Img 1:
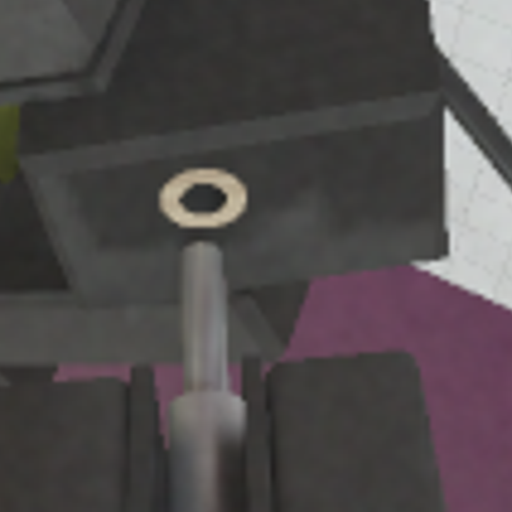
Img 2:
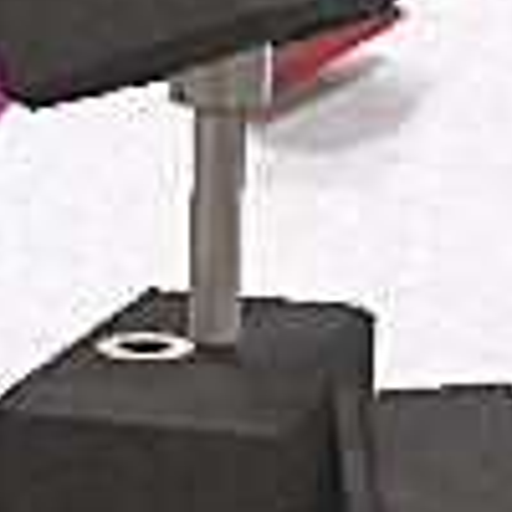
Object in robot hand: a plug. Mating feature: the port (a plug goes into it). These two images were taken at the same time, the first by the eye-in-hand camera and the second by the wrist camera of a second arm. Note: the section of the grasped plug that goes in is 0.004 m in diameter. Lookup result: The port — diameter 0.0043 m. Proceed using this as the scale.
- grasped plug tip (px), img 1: (200,251)
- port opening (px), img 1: (203,199)
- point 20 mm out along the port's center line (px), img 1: (212,383)
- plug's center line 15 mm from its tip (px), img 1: (206,385)
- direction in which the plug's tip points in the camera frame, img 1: [-0.02, -0.89, 0.46]
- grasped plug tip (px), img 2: (213,345)
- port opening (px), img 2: (145,346)
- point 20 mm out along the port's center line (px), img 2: (147,82)
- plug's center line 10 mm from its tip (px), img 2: (217,214)
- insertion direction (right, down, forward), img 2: [-0.01, 0.91, 0.41]
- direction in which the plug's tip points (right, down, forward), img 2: [-0.01, 0.91, 0.42]
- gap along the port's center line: 0.9 mm
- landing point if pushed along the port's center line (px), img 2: (213,357)
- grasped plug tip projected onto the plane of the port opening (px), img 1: (200,243)
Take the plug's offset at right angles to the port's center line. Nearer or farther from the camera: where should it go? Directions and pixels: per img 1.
nearer
